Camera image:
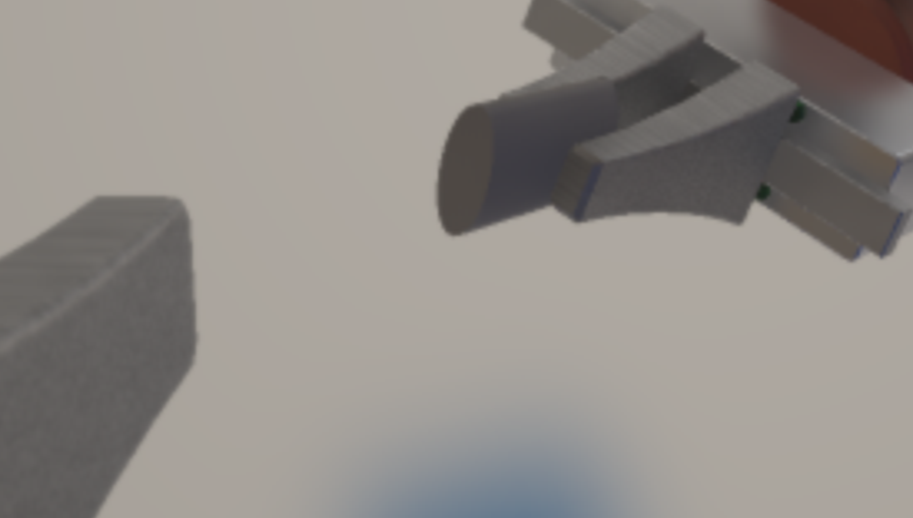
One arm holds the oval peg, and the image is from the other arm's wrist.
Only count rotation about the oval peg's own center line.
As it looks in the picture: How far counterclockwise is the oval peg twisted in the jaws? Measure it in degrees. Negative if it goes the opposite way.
9
